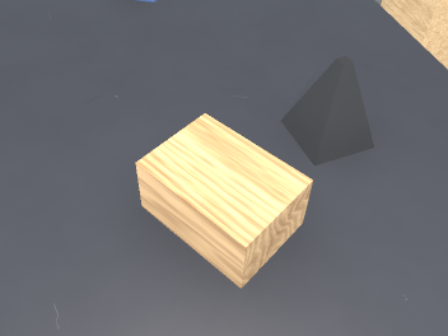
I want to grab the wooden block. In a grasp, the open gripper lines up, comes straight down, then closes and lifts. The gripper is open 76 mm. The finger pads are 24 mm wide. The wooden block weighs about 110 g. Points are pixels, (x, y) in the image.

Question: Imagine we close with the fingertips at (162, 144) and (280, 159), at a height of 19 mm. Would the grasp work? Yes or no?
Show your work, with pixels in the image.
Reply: Way in: clear.
The fingers overlap it by 21 mm from their tips.
They meet a corner or a slope.
That's too steep for friction to hold.
Answer: No
